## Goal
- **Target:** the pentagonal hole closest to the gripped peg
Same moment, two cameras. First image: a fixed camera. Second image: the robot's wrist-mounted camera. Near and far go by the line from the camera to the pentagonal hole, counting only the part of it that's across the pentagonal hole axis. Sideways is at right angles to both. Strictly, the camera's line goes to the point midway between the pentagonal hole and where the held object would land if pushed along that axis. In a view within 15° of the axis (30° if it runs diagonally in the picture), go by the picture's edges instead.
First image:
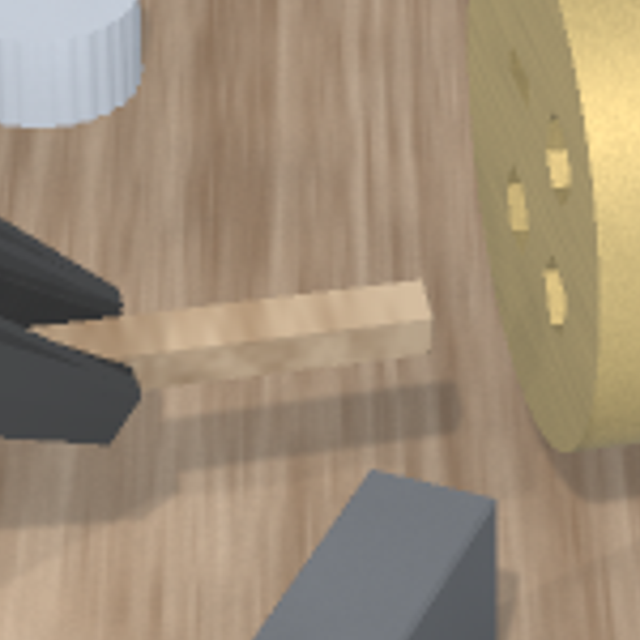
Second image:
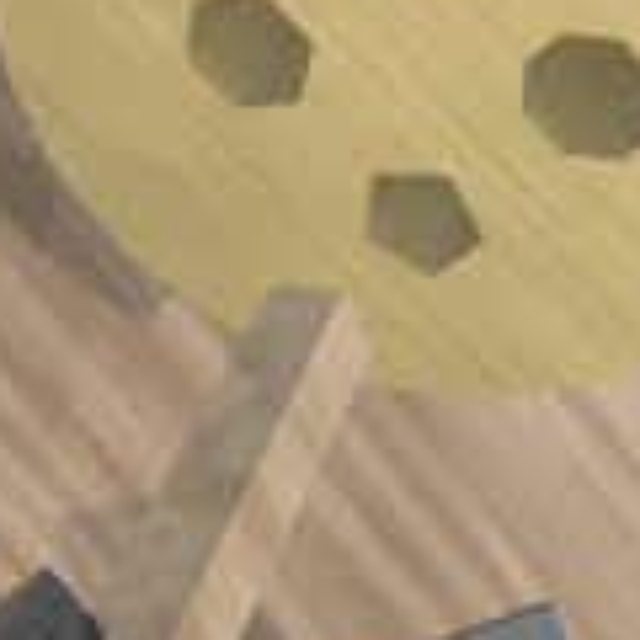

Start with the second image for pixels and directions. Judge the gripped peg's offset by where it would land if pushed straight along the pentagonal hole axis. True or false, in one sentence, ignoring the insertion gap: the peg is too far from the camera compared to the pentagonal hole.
True, it is too far from the camera.
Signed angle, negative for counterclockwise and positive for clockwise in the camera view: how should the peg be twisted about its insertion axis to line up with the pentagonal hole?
-6.0°
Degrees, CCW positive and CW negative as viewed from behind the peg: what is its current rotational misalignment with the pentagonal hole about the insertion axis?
-6.0°
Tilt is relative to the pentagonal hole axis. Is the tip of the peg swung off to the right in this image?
No.
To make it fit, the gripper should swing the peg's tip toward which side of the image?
Right
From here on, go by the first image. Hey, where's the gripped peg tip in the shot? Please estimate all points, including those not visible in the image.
[424, 315]
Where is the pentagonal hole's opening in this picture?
[555, 296]
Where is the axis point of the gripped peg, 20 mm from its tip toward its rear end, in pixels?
[267, 335]
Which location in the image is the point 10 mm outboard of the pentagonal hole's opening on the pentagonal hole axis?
[476, 306]
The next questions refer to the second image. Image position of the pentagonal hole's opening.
[420, 221]
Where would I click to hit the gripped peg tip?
[314, 327]
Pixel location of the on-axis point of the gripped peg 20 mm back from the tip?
[225, 503]
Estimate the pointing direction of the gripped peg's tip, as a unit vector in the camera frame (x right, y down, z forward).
[0.32, -0.58, 0.75]
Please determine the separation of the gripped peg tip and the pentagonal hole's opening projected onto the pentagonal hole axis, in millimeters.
16
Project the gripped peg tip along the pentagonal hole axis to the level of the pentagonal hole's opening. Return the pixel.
[381, 212]
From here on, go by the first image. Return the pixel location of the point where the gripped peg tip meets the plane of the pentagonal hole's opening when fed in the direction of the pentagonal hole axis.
[550, 300]
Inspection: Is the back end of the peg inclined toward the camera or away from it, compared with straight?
The back end is inclined 2.6° toward the camera.
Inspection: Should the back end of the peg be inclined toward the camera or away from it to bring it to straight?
The back end should be inclined 2.6° away from the camera.
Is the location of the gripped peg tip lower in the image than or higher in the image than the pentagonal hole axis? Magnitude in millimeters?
0 mm
